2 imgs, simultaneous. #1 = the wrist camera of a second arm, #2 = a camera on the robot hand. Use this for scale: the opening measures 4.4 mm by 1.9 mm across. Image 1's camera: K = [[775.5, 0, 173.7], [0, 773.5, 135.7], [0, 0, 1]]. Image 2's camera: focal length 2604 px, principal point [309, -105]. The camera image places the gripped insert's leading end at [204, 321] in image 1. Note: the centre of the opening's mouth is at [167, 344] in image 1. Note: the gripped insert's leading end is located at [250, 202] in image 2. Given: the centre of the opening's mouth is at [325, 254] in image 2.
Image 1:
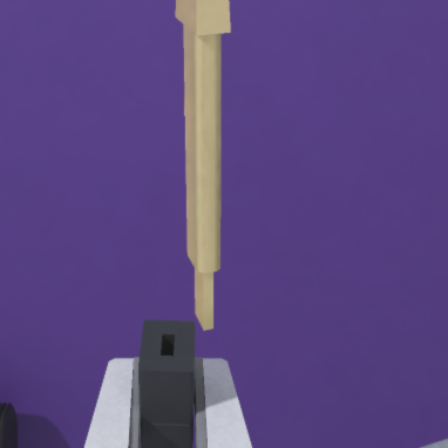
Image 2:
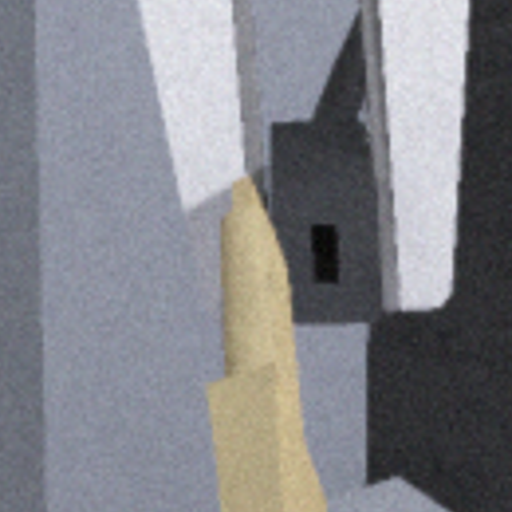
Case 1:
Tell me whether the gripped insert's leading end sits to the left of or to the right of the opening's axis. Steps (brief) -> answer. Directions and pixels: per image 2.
Tip at [250, 202], opening at [325, 254]
Gap along the axis ≈ 10.4 mm
Pushed straight in, it lands at [251, 170]
Its miss has a component of 73.8 px to the left
Scale that way ≈ 13.89 px/mm
Offset = 73.8 / 13.89 = 5.3 mm
Answer: Left
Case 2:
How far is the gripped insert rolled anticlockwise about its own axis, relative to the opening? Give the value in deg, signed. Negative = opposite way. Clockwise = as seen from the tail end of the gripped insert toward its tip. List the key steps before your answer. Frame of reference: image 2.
Across its tip, its midline runs from [240, 205] to [259, 199]
Matched to the opening, that would run from [240, 202] to [260, 202]
So it's rolled about 18° anticlockwise
Answer: 18
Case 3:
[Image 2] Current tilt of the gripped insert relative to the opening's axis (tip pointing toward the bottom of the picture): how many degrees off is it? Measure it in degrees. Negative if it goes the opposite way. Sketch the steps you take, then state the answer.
Tip at [250, 202]
30 mm back along its center line: [261, 370]
If it were straight, that would be at [246, 322]
The difference has a component of 49.5 px toward the bottom of the picture
At about 17.27 px/mm, that's 49.5 / 17.27 = 2.9 mm
Its tail end leans asin(2.9 / 30) = 6° that way, so its tip points toward the top of the picture
Answer: -6
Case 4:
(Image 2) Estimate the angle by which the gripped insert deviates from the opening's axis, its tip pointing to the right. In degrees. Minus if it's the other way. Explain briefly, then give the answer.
Tip at [250, 202]
30 mm back along its center line: [261, 370]
If it were straight, that would be at [246, 322]
The difference has a component of 15.1 px to the right
At about 17.7 px/mm, that's 15.1 / 17.7 = 0.9 mm
Its tail end leans asin(0.9 / 30) = 2° that way, so its tip points to the left
Answer: -2
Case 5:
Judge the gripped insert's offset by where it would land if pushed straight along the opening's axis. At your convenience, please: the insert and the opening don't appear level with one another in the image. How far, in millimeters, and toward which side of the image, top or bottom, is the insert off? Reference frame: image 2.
Toward the top, 6.2 mm
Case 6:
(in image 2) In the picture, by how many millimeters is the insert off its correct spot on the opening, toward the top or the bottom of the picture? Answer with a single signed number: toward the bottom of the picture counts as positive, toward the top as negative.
-6.2 mm
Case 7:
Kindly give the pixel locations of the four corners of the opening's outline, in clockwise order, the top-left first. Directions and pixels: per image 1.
[162, 334], [174, 334], [173, 355], [160, 355]
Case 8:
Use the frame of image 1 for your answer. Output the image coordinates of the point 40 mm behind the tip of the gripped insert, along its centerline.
[201, 25]
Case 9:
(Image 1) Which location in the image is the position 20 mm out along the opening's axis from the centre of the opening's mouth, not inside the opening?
[167, 232]
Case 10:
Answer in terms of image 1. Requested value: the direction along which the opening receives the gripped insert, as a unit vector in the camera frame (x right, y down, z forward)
[0.00, 0.88, 0.48]
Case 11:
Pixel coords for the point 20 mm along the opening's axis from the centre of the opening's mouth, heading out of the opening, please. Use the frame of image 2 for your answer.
[331, 330]
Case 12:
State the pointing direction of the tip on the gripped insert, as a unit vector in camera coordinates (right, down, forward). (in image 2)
[-0.04, -0.20, 0.98]
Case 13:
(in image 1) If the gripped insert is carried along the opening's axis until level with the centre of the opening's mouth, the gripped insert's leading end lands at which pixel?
[202, 378]
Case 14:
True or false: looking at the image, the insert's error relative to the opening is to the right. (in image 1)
True
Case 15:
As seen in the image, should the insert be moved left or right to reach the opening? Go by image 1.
Left
